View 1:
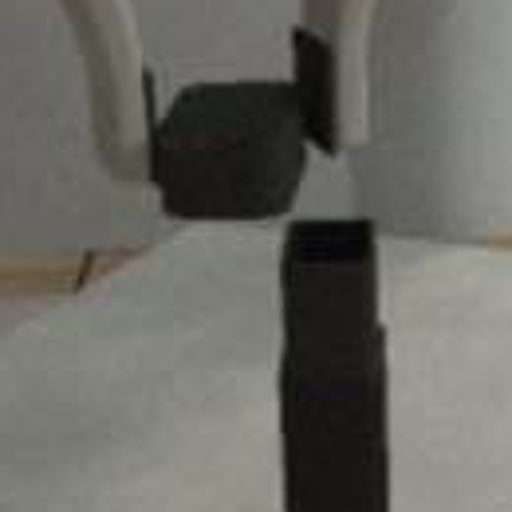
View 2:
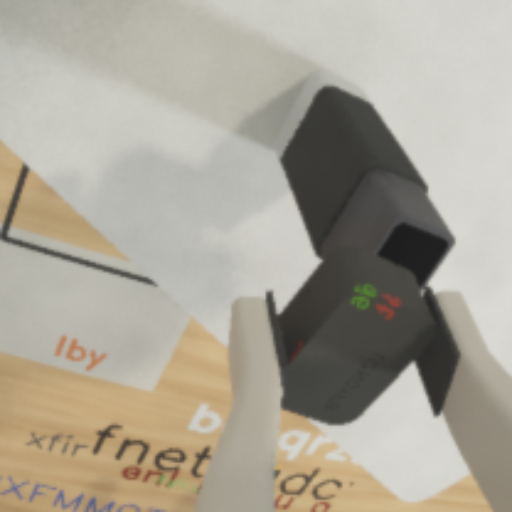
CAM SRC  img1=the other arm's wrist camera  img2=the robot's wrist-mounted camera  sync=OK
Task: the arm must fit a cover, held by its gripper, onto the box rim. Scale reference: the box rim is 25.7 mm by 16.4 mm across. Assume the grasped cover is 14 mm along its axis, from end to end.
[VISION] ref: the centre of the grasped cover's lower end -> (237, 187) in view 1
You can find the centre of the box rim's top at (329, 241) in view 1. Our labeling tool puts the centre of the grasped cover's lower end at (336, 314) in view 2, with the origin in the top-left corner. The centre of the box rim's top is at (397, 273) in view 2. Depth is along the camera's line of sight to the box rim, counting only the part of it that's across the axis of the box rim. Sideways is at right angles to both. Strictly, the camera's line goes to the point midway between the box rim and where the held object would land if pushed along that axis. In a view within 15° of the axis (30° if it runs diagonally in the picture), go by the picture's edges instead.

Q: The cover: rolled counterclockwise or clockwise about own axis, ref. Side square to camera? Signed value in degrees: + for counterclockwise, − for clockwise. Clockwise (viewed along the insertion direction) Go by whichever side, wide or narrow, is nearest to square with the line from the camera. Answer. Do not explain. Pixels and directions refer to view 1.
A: -10

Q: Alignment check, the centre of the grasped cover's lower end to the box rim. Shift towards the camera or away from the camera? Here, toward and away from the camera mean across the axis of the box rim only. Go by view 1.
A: Away

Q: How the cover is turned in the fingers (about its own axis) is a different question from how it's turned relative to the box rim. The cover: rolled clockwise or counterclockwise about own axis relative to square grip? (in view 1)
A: Clockwise

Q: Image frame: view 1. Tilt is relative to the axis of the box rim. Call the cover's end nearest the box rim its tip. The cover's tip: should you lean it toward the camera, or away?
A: toward

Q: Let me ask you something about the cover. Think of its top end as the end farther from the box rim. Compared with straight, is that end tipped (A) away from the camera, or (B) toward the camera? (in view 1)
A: B

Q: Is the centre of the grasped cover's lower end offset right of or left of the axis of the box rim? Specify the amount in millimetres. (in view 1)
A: Left, 15.4 mm

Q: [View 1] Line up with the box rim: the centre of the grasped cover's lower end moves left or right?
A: Right

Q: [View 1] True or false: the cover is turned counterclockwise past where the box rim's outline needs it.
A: False

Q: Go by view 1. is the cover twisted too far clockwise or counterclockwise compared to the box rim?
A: clockwise
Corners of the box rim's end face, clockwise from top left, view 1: (287, 219), (376, 217), (376, 265), (278, 267)
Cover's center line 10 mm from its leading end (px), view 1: (233, 130)
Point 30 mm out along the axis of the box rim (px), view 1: (323, 73)
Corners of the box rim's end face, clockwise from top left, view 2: (399, 212), (459, 237), (395, 328), (335, 308)
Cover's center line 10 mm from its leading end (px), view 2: (347, 349)
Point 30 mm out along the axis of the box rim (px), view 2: (443, 367)
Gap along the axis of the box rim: 12.5 mm
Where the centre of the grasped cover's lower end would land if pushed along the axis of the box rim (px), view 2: (323, 277)
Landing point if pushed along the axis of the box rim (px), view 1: (241, 256)

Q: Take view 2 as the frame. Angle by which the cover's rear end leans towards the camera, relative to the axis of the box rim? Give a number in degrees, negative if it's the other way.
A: -2

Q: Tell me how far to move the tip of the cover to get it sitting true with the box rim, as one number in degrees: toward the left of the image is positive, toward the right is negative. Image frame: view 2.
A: 2°

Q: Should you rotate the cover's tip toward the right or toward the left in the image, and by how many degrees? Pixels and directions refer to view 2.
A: Toward the left, 2°
